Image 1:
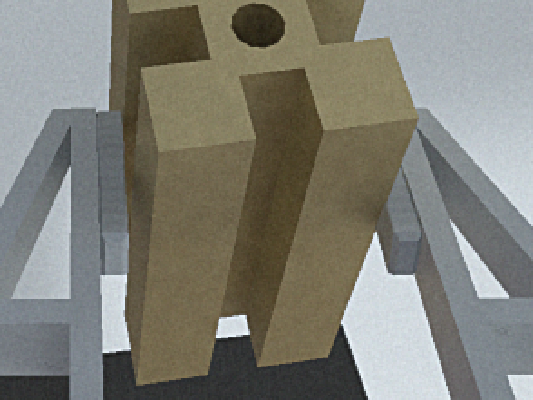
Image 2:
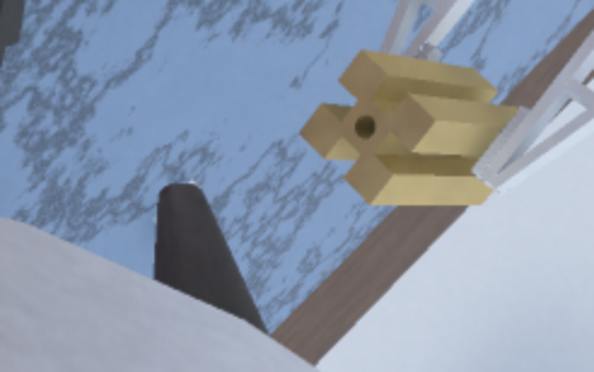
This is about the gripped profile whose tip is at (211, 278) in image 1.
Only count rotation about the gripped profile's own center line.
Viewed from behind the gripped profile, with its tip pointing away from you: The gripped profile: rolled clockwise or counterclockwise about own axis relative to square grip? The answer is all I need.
Counterclockwise

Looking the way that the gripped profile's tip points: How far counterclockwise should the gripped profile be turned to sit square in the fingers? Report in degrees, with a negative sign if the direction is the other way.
-8.2

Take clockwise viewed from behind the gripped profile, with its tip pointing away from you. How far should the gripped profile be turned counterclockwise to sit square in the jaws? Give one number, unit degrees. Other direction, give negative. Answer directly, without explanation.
-8.2

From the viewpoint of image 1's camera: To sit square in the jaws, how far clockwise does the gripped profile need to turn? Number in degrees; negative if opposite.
8.2
